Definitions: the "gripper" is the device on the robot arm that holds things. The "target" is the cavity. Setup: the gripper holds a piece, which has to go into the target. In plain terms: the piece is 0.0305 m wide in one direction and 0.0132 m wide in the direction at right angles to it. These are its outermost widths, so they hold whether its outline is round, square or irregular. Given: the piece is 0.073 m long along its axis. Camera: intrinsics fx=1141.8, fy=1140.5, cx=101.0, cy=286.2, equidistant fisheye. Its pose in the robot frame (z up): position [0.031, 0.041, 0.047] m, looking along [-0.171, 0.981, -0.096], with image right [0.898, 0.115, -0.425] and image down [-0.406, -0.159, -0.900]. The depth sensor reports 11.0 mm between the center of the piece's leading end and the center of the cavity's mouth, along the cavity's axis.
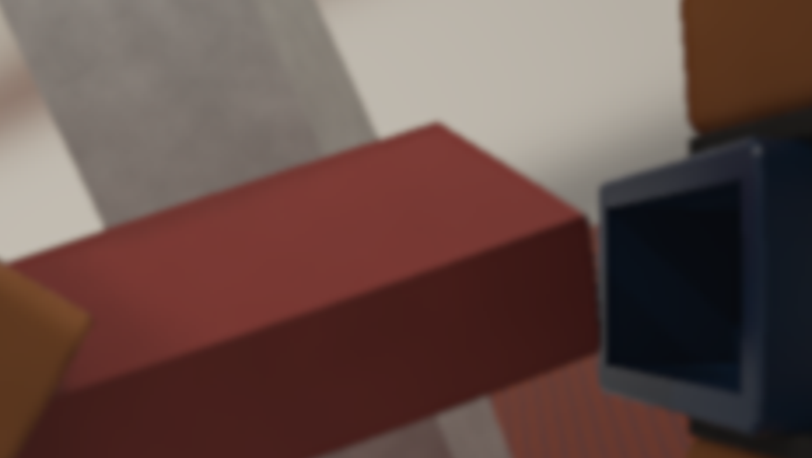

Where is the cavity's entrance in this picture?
(664, 286)

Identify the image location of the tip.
(520, 222)

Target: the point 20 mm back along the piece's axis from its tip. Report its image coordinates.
(327, 289)

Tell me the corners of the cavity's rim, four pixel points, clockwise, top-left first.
(605, 207), (741, 178), (741, 395), (605, 365)

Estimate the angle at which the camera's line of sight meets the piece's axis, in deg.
69°

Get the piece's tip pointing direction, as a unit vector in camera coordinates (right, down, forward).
[0.95, -0.32, 0.01]

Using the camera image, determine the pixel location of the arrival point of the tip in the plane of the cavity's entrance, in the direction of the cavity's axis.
(628, 223)

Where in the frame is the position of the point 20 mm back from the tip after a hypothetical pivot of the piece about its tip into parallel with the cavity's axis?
(313, 221)

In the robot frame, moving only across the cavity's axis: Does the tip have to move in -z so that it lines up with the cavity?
yes

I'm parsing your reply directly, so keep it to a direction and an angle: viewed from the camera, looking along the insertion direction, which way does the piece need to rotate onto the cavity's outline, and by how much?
counterclockwise 24°

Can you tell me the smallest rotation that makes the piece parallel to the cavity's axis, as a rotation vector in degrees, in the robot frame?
[-4, 17, -9]

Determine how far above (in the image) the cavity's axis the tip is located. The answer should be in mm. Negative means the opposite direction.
6

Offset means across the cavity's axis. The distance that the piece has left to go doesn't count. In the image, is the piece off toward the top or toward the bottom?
Top

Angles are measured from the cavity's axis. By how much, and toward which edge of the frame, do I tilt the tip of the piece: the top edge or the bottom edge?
18° toward the bottom edge

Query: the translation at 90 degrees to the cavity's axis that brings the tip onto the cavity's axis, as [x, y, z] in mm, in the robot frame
[-1.8, -10.4, -4.1]

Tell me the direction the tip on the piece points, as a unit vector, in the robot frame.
[0.98, 0.17, -0.12]

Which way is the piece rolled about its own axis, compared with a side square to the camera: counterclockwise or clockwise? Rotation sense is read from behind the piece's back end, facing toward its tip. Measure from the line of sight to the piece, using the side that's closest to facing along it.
clockwise

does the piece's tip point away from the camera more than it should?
yes

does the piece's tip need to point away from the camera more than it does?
no

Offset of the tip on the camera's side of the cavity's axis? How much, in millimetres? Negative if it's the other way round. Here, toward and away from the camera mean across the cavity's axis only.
-10

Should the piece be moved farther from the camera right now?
No
